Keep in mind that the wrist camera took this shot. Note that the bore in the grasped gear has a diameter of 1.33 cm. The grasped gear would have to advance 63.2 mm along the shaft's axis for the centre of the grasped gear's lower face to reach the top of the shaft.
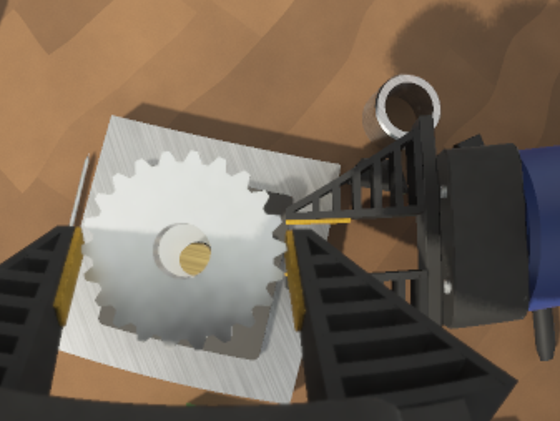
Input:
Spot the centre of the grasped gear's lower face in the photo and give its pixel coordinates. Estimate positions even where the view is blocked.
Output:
[185, 250]

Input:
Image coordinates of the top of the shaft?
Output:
[195, 259]

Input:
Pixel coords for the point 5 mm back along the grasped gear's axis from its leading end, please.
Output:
[183, 250]

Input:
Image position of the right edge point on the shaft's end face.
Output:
[212, 259]

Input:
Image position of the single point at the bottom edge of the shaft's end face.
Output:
[195, 275]

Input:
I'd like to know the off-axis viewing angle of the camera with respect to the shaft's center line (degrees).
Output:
3

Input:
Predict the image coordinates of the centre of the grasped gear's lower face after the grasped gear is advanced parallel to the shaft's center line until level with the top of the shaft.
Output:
[196, 247]

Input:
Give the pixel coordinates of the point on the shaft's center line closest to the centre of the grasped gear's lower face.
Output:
[185, 267]

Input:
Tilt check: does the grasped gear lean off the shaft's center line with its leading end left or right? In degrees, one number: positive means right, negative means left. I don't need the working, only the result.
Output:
2

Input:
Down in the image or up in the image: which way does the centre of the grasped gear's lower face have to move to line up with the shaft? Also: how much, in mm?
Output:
4.4 mm down
